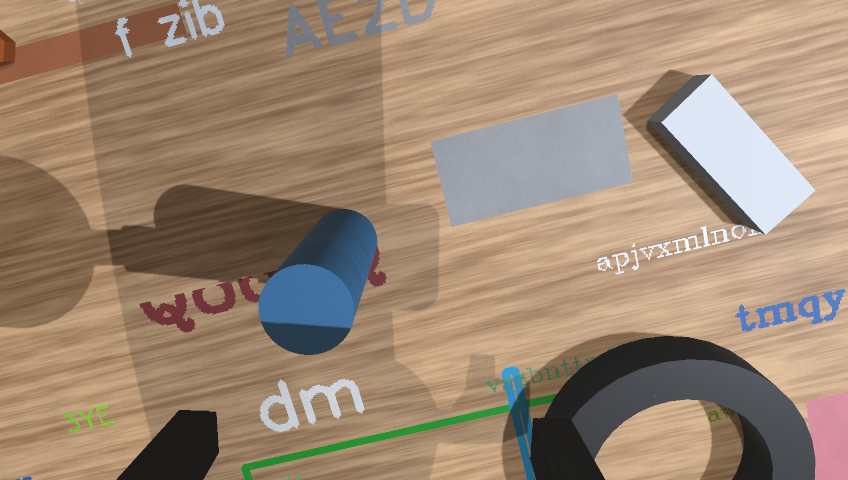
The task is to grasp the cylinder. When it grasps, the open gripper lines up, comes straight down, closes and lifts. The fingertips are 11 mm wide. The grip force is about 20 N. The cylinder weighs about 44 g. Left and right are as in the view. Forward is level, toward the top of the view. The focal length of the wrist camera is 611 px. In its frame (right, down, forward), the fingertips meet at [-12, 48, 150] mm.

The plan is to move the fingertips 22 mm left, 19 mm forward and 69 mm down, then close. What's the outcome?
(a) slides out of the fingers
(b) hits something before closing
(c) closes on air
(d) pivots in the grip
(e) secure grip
e

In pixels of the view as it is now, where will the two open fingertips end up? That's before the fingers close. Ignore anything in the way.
[215, 276] and [436, 281]

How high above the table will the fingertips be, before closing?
44 mm
